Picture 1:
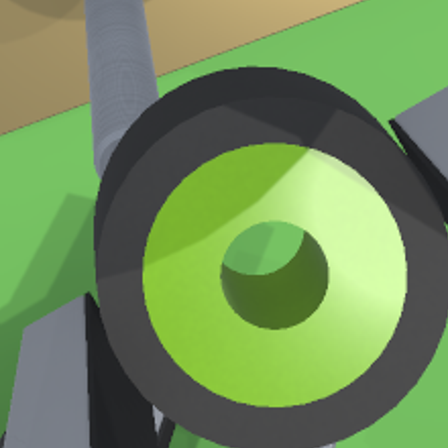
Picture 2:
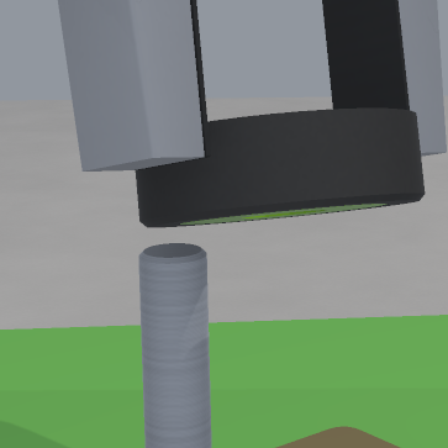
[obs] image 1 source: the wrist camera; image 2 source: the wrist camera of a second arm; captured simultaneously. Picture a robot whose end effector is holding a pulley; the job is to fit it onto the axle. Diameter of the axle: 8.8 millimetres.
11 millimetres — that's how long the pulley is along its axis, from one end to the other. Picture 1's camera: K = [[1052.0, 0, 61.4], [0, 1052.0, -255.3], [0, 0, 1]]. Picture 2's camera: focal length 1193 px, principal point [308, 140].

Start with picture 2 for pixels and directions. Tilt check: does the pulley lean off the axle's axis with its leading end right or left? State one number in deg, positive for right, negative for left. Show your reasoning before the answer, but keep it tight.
Leading end at [283, 214]
10 mm back along its center line: [276, 136]
If it were straight, that would be at [282, 136]
The difference has a component of 5.5 px left
At about 7.85 px/mm, that's 5.5 / 7.85 = 0.7 mm
Its back end leans asin(0.7 / 10) = 4° that way, so its leading end points right
So: 4

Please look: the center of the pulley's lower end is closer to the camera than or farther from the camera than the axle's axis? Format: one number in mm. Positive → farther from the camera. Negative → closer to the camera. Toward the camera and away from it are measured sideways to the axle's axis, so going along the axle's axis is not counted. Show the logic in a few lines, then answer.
Picture 2: leading end at [283, 214], axle at [172, 250]
Picture 1: leading end at [255, 226], axle at [132, 164]
Let g be the gap along the axis, d the offset away from picture 2's camera, and s the offset to the right in picture 2
s ≈ 14.3 mm
In picture 2 it looks 4.0 mm out along the axis: 0.97 g + 0.25 d - 0.01 s = 4.0
In picture 1 it looks 7.8 mm out along the axis: 0.6 g - 0.75 d + 0.27 s = 7.8
Solving: g = 4.7 mm, d = -1.5 mm
So: -1.5

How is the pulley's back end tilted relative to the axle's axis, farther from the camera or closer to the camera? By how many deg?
farther, 14°

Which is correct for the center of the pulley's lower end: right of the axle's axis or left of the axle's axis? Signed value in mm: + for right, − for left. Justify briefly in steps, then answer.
Leading end at [283, 214], axle at [172, 250]
Gap along the axis ≈ 4.6 mm
Pushed straight on, it lands at [284, 249]
Its miss has a component of 111.5 px right
Scale that way ≈ 7.81 px/mm
Offset = 111.5 / 7.81 = 14.3 mm
So: 14.3
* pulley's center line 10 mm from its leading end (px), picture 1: [272, 270]
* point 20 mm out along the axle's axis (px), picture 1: [147, 297]
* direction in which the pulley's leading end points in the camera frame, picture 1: [0.00, 0.00, 1.00]
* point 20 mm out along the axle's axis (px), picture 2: [168, 95]
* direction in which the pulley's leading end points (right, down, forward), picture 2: [0.10, 0.99, -0.09]
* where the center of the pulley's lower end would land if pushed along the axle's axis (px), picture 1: [247, 198]
